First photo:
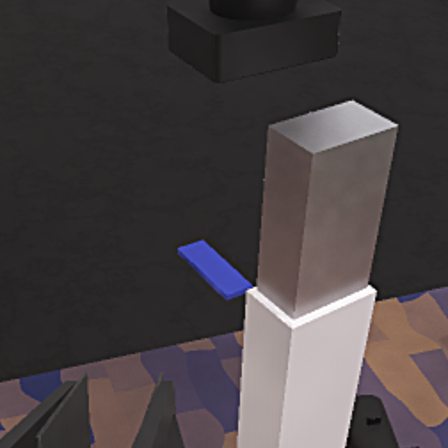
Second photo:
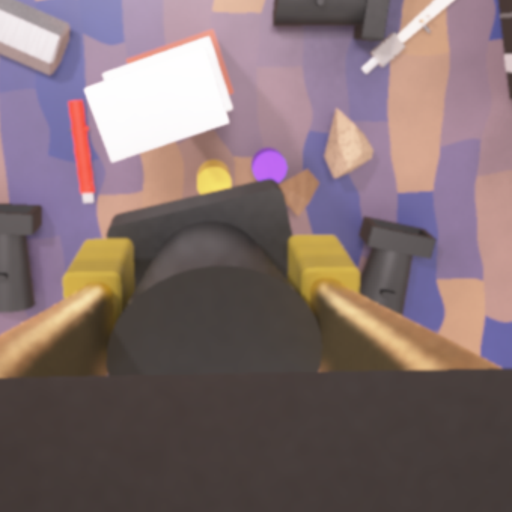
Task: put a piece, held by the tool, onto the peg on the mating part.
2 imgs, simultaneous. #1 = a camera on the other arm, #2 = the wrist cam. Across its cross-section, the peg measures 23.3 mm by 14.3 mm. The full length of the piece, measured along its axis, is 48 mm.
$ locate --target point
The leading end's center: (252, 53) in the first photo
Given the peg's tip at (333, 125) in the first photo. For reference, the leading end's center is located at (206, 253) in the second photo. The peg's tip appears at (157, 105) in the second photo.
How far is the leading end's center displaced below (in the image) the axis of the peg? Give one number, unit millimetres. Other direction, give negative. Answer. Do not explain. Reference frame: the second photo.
26.9

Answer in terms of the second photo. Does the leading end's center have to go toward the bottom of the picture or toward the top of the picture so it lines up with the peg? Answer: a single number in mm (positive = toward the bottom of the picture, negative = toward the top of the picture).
-26.9

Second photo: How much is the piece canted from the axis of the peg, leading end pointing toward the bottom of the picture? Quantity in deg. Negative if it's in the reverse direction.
-1

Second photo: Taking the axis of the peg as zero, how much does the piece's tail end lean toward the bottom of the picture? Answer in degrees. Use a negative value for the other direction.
1

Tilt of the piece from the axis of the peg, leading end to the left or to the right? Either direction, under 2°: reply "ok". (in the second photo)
ok

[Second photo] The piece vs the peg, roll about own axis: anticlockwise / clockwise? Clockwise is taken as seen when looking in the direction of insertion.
clockwise

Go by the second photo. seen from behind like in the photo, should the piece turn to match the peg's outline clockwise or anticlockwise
anticlockwise

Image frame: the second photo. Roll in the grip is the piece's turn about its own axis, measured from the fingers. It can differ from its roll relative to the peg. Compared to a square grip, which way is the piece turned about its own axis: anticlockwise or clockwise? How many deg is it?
anticlockwise, 12°

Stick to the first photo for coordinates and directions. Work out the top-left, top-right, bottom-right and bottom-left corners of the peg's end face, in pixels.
(268, 125), (352, 100), (398, 125), (312, 153)

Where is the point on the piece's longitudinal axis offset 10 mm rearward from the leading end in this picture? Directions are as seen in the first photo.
(253, 5)

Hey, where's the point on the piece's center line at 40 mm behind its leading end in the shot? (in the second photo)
(212, 334)

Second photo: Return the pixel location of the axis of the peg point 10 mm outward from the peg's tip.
(153, 110)

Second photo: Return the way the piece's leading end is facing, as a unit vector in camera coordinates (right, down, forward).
[-0.03, -0.29, 0.96]

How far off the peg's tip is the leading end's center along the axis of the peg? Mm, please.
5.4 mm

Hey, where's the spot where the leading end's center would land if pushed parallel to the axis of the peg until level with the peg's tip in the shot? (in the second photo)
(206, 245)

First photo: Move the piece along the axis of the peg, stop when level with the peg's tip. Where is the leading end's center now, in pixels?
(250, 77)
